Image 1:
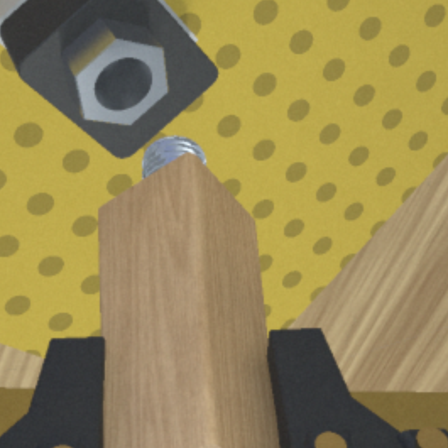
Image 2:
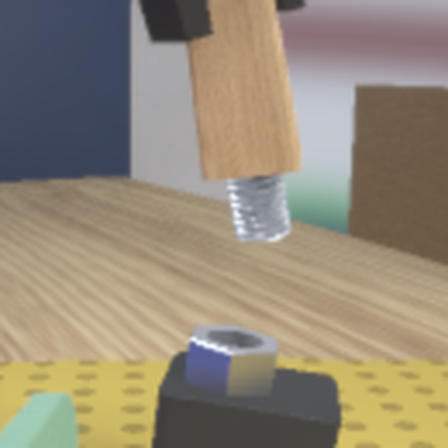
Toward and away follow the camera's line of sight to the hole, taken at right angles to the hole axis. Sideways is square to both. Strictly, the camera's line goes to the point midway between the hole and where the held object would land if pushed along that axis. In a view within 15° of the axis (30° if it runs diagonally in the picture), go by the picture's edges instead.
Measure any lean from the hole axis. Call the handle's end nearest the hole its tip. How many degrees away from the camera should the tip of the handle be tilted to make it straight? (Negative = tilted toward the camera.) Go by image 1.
-13°
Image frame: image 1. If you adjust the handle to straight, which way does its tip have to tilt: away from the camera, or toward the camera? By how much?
Toward the camera, 13 degrees
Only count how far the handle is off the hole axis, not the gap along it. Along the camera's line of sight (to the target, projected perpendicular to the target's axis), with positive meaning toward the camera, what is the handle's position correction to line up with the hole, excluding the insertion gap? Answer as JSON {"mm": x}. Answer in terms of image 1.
{"mm": 4}
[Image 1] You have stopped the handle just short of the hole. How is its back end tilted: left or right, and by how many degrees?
Left, 17°
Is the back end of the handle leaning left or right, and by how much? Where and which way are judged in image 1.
Left, 17°
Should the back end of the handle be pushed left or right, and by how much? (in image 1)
Right, 17°
